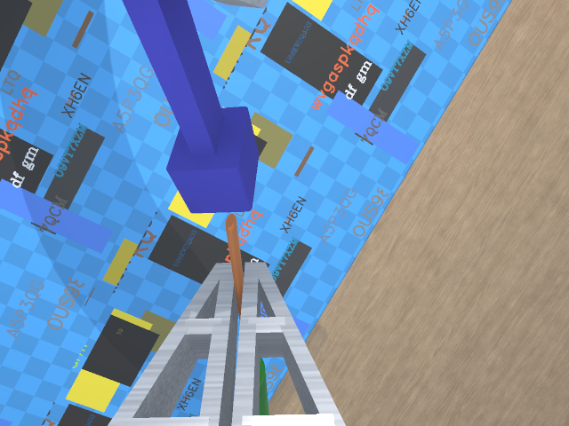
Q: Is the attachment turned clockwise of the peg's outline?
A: Yes.
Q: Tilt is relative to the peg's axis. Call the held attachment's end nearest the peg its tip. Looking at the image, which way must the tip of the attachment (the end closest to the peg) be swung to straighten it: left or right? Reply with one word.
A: left
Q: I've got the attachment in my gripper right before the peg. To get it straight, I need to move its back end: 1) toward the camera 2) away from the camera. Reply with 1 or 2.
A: 2
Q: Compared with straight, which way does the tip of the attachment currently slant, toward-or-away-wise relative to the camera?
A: Away from the camera
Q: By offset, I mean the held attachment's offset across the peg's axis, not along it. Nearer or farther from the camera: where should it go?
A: nearer
